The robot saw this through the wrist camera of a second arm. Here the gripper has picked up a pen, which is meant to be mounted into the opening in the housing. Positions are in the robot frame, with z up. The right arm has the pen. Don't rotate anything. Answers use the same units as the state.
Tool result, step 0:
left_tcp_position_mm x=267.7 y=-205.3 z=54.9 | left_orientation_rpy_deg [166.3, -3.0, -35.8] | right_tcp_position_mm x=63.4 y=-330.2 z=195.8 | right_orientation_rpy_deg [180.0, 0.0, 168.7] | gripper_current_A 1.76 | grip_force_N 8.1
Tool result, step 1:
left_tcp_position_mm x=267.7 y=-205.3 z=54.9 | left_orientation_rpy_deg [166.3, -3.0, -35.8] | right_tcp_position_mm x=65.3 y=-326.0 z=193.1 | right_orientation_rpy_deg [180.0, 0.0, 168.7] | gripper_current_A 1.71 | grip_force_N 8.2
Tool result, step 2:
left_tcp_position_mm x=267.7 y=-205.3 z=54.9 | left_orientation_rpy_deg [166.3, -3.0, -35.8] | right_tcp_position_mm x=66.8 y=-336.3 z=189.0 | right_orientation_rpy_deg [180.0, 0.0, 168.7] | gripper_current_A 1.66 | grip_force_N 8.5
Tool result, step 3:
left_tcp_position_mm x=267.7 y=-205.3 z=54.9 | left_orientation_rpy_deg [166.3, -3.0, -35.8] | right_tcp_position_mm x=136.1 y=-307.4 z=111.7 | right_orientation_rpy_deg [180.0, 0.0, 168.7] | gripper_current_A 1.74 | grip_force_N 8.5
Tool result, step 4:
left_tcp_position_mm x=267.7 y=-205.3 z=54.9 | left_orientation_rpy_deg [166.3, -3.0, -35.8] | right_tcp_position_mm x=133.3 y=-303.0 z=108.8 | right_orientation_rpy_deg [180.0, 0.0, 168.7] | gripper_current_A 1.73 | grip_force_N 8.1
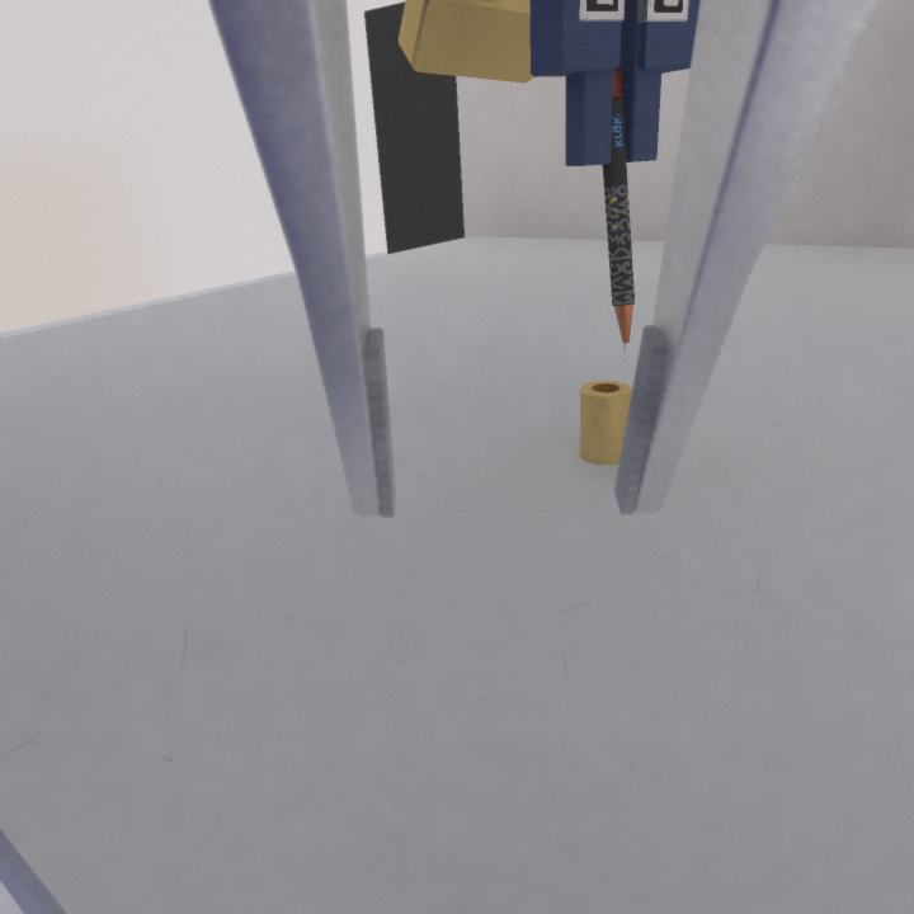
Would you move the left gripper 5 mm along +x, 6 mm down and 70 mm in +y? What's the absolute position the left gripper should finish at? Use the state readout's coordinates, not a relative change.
x=272.7 y=-135.3 z=48.9

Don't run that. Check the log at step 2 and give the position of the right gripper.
x=66.8 y=-336.3 z=189.0
